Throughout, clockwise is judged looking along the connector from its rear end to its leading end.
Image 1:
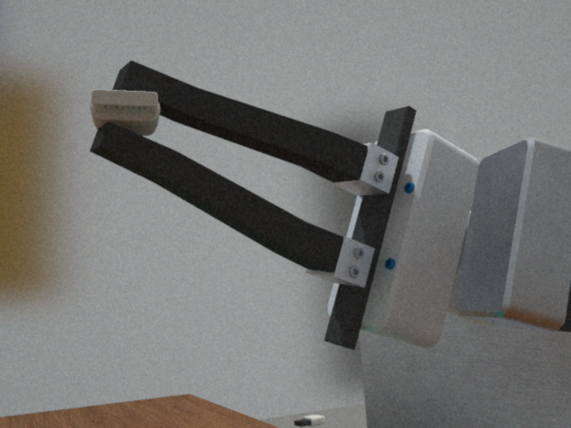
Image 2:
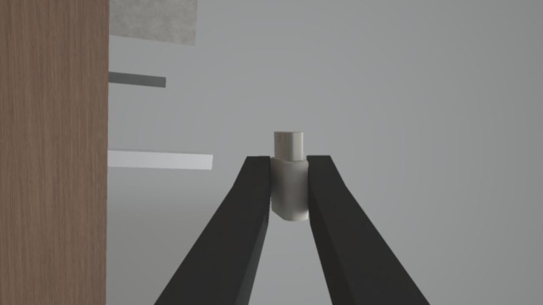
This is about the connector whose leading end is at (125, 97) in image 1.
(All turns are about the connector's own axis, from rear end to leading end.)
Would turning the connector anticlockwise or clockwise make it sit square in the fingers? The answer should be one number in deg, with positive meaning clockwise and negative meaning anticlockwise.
-19
